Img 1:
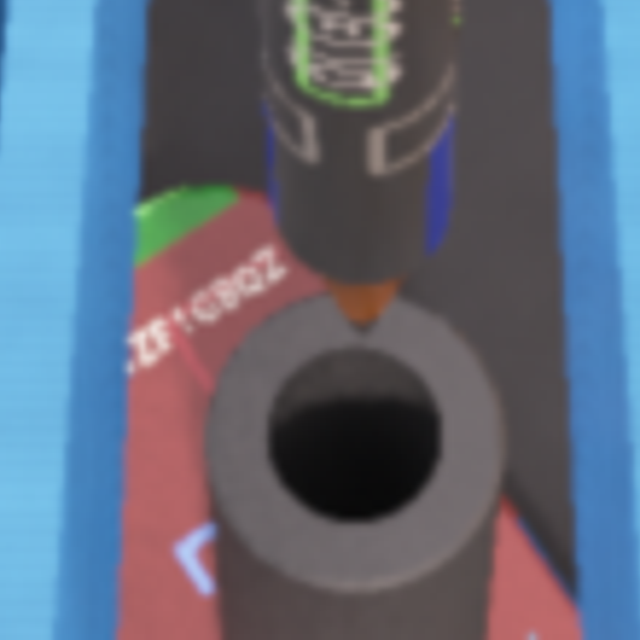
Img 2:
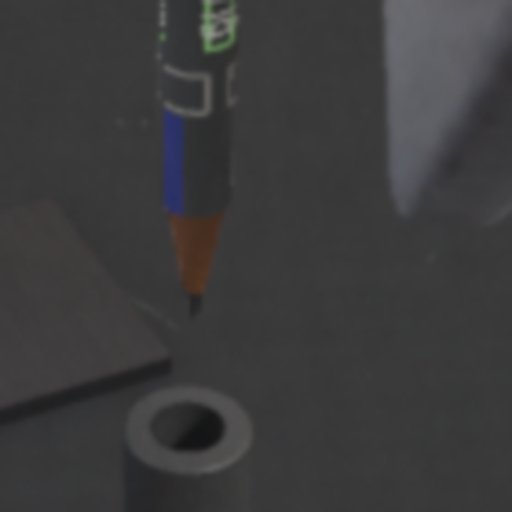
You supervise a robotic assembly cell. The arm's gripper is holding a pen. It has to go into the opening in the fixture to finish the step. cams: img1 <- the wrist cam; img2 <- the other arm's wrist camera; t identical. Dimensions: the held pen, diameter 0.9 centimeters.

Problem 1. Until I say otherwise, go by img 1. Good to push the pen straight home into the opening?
Yes. It's lined up and straight, so push it straight in.
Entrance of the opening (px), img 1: (354, 434)
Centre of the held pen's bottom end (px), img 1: (362, 327)
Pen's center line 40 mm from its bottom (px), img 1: (359, 35)
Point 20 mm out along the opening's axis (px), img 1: (355, 317)
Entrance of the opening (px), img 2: (187, 427)
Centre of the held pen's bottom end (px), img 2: (193, 316)
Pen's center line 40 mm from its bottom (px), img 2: (198, 54)
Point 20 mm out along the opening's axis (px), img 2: (190, 311)
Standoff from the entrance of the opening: 19.1 mm
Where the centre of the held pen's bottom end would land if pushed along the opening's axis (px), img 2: (191, 426)
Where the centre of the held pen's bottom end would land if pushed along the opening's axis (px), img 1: (362, 438)
